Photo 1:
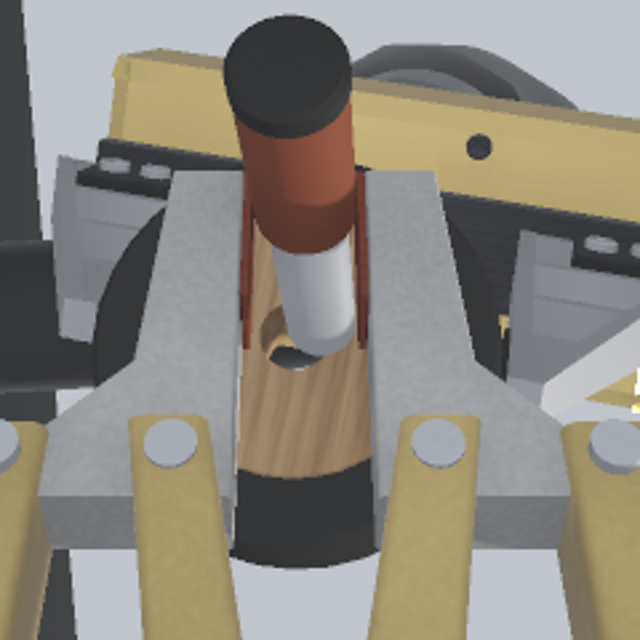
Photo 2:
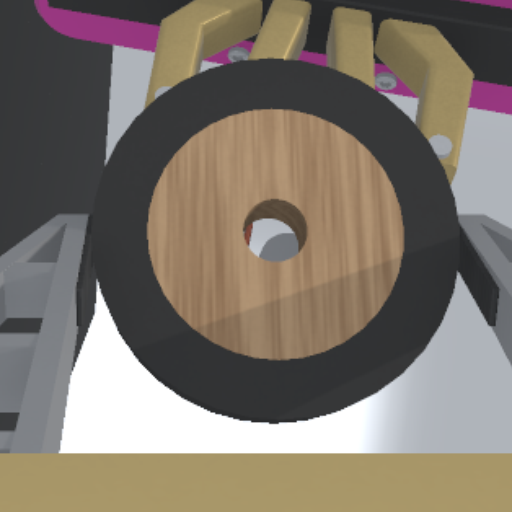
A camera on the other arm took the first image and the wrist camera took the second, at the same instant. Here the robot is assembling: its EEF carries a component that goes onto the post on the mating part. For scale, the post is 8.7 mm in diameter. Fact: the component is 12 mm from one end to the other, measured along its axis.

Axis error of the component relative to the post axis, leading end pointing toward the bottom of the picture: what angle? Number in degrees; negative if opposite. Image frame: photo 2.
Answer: 0
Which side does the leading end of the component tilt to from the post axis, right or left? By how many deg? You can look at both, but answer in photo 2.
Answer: right, 1°
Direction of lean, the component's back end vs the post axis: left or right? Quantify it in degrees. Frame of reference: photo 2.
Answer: left, 1°
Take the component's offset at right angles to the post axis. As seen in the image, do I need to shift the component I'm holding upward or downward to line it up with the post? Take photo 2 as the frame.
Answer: downward
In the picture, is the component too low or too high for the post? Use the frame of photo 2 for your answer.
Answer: It's too high in the picture.
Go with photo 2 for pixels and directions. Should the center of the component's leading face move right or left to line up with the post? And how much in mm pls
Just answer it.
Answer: right, 3.0 mm
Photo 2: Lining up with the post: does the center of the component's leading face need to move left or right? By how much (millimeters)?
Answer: right, 3.0 mm
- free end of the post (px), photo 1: [321, 322]
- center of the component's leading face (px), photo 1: [295, 335]
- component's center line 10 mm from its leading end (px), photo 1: [299, 362]
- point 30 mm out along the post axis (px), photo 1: [331, 399]
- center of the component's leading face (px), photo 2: [268, 247]
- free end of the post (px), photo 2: [288, 260]
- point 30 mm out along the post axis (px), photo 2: [312, 216]
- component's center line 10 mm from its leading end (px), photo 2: [274, 233]
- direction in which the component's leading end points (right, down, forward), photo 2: [0.01, 0.29, 0.96]
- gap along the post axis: 1.0 mm
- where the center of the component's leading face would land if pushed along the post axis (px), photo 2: [268, 248]
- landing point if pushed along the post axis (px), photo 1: [295, 332]
